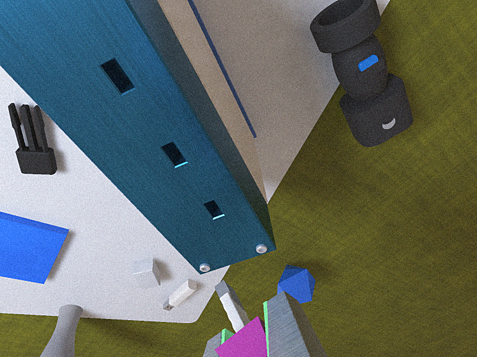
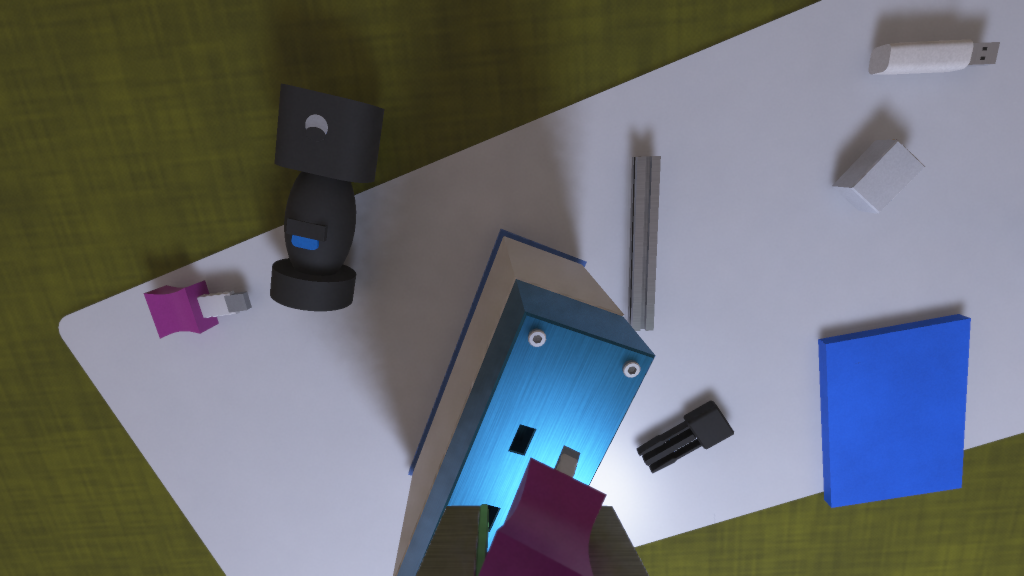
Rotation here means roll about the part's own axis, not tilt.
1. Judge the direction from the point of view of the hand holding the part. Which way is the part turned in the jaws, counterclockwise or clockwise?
Clockwise
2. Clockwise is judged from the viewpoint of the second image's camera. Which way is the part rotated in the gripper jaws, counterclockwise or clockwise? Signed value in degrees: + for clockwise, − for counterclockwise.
+20
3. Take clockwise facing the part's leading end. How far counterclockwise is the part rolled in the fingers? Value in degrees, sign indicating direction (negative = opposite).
+20
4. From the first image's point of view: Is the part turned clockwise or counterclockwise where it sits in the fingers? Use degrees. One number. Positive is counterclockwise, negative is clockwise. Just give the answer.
-20
